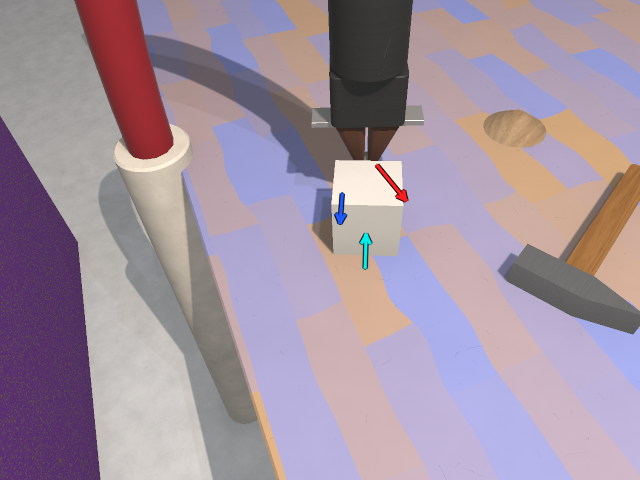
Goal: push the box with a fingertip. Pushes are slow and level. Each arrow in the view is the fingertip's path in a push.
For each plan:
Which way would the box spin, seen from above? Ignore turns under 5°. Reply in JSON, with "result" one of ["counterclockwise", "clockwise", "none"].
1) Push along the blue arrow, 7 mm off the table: {"result": "counterclockwise"}
